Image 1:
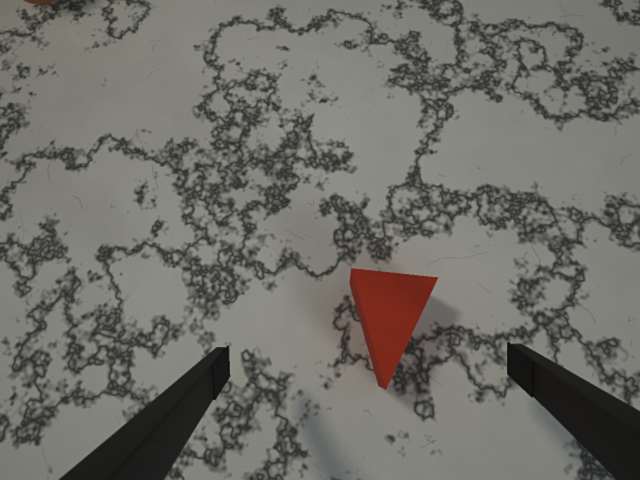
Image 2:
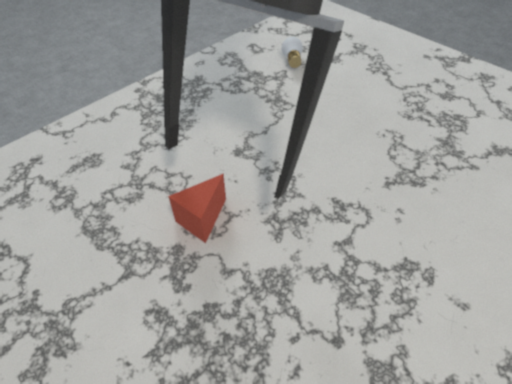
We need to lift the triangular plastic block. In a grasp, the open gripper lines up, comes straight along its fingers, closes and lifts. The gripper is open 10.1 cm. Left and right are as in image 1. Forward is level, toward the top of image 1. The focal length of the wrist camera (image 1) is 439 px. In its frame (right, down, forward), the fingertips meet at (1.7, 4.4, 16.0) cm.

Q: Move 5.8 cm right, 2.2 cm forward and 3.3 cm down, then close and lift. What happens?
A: A finger hits the triangular plastic block on the way in.

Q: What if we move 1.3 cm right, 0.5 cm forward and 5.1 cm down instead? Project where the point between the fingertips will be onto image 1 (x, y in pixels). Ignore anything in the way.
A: (387, 349)

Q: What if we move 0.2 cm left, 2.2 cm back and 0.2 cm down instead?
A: (361, 423)

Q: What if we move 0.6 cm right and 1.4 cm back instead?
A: (384, 401)
